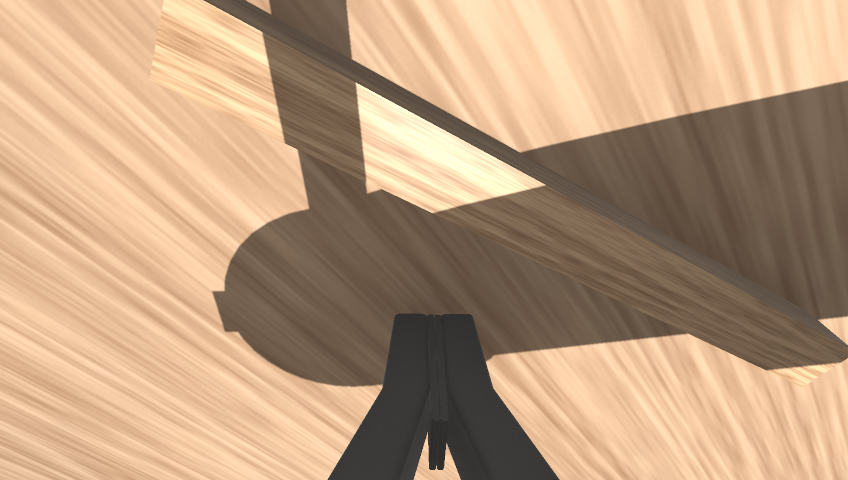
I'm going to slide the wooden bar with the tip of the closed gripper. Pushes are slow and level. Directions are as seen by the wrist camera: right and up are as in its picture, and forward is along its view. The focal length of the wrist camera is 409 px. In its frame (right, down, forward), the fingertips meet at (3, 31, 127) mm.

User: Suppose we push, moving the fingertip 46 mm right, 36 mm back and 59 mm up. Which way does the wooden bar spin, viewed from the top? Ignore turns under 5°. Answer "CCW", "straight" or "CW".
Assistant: CW

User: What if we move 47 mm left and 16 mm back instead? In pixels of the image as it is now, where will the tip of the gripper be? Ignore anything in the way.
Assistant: (259, 353)

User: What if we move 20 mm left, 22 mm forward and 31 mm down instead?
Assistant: (377, 410)

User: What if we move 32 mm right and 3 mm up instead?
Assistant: (534, 328)
